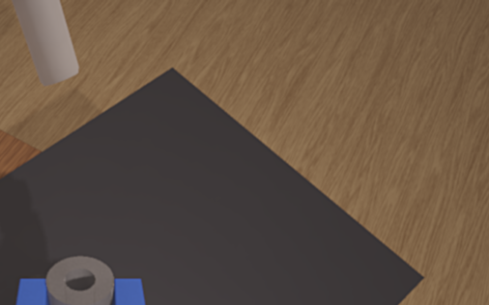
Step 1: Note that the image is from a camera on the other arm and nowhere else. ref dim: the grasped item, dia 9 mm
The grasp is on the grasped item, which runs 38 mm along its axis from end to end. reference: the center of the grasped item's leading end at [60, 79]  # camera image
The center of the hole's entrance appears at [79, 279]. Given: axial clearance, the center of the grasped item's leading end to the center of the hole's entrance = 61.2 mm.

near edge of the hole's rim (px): [80, 290]
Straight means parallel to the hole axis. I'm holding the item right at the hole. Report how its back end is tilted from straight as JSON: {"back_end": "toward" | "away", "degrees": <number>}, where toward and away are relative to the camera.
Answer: {"back_end": "away", "degrees": 12}
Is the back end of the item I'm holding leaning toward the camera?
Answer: No.
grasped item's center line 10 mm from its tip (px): [44, 26]
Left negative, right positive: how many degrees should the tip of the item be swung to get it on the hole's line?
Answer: -17°
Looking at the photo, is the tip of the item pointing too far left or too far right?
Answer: It's pointing too far right.
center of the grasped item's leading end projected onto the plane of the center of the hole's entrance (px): [70, 274]
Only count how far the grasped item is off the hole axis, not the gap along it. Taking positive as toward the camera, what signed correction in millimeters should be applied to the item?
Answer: +2.6 mm
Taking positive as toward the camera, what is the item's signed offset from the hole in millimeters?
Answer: -2.6 mm
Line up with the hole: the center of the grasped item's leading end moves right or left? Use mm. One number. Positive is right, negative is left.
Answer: 3.2
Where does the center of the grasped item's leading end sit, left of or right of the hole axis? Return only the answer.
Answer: left
